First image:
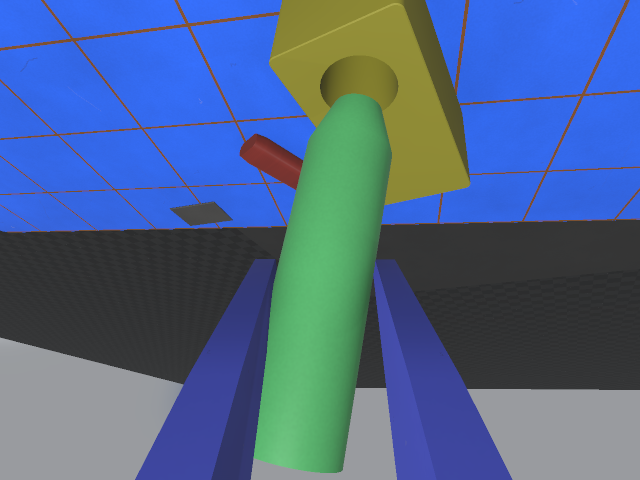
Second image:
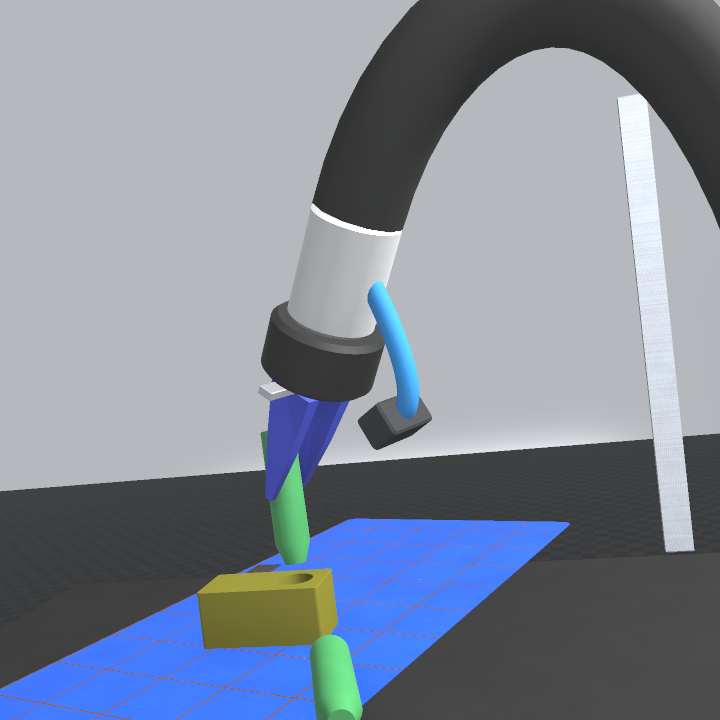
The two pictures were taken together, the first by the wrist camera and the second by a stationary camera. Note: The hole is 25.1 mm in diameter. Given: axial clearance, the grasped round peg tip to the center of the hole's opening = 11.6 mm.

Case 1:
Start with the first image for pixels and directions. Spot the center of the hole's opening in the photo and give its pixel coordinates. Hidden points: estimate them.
[358, 88]

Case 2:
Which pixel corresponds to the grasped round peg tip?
[357, 110]

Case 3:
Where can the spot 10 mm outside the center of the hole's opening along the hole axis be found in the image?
[357, 111]

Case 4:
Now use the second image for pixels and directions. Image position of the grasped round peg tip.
[295, 563]

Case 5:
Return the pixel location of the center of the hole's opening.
[295, 578]

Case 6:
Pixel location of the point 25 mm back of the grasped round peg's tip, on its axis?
[290, 527]

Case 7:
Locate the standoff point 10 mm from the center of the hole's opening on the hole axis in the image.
[293, 565]

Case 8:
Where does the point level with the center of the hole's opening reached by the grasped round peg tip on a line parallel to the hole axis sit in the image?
[297, 579]

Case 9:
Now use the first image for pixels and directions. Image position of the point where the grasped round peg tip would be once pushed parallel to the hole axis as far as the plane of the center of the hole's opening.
[359, 83]

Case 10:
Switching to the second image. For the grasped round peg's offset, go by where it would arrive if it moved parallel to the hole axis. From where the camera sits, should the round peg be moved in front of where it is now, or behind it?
behind

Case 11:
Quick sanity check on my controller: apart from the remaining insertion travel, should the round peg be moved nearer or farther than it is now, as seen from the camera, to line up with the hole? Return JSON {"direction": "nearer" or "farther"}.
{"direction": "farther"}

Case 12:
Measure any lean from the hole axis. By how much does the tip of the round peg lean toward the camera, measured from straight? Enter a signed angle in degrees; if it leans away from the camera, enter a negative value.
11°

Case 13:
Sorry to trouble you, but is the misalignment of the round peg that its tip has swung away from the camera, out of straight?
No

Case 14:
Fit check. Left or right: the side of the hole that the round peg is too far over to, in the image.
Right

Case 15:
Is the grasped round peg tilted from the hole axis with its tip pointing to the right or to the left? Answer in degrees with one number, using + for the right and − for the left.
1

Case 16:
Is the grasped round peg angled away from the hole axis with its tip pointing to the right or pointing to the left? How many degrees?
1° right
